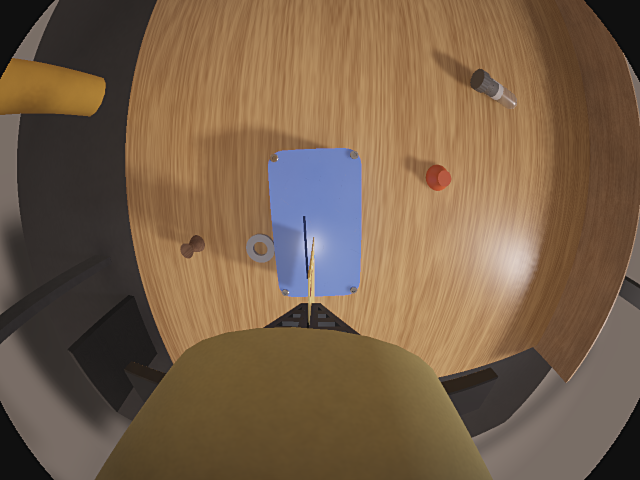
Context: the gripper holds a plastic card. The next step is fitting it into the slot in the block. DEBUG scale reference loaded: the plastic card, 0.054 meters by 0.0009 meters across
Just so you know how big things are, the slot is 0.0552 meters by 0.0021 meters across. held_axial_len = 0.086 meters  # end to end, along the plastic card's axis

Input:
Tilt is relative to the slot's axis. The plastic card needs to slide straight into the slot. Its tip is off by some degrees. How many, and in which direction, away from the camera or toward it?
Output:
5 degrees, away from the camera.
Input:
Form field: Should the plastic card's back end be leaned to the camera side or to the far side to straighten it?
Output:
The back end should be leaned 5° to the far side.
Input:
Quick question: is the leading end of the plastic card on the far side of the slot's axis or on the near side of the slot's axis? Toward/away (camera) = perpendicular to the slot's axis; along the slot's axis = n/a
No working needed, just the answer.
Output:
Far side
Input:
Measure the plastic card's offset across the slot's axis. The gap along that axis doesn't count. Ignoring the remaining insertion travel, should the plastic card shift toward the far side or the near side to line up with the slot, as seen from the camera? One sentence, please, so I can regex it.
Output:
It should shift toward the near side.
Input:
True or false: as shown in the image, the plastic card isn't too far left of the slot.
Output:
True
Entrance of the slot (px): [306, 249]
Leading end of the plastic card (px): [313, 269]
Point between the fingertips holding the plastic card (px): [310, 314]
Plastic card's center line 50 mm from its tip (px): [312, 296]
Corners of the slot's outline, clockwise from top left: [302, 216], [305, 216], [309, 278], [306, 278]
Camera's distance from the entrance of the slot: 18.4 cm
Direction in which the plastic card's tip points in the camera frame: [0.00, -0.21, 0.98]
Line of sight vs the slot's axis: 20°
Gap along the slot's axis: 7.2 mm
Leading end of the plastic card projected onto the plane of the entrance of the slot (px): [314, 265]
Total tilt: 5°
